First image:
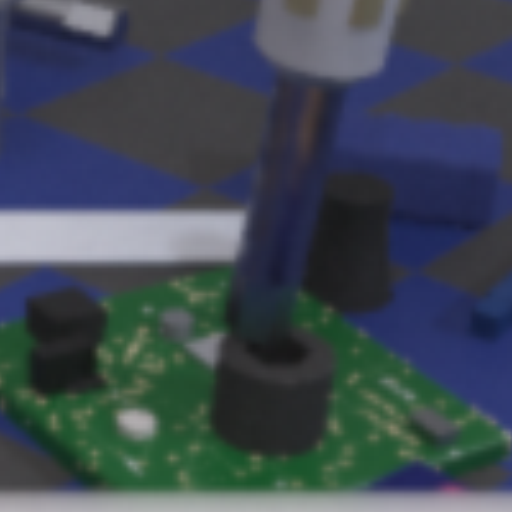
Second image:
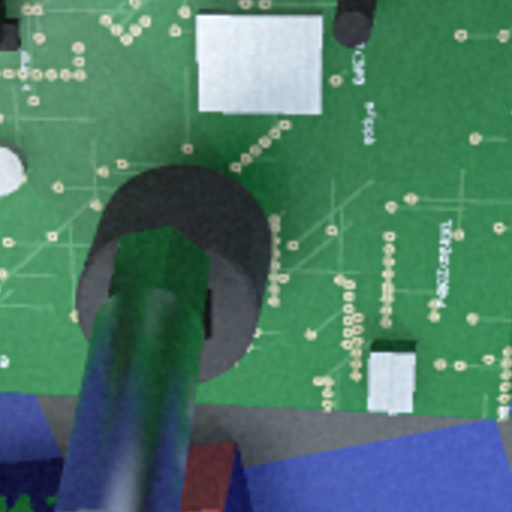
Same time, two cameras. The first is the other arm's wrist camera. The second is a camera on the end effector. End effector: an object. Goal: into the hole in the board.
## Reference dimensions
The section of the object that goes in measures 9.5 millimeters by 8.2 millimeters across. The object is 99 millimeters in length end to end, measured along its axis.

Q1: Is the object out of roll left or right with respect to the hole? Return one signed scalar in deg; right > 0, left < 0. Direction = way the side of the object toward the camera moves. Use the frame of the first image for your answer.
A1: -15
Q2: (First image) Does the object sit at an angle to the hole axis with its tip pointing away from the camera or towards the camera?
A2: Away
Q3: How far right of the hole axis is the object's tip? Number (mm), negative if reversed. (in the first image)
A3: -3.5
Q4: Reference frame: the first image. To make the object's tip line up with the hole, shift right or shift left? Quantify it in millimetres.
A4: 3.5 mm right
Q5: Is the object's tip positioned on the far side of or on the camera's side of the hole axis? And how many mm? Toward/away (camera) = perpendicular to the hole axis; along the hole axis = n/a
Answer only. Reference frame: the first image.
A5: 3.8 mm to the far side
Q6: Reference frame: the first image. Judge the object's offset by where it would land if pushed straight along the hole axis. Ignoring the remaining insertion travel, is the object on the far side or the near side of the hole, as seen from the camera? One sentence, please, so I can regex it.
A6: It is on the far side.
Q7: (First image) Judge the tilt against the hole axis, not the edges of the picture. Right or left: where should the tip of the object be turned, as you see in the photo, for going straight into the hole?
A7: right
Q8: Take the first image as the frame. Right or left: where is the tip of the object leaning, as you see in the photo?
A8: left
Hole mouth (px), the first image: [277, 350]
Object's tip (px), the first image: [254, 331]
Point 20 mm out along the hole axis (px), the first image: [294, 218]
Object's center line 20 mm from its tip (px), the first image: [283, 203]
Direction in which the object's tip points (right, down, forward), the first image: [-0.16, 0.78, 0.61]
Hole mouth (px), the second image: [165, 312]
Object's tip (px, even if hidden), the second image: [160, 265]
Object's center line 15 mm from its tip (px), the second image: [142, 369]
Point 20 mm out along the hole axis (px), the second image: [129, 439]
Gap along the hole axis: 0.5 mm
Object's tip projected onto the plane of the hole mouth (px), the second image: [161, 262]
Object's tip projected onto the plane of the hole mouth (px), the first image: [254, 334]
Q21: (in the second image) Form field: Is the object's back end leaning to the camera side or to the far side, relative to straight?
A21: The back end leans 4° to the far side.
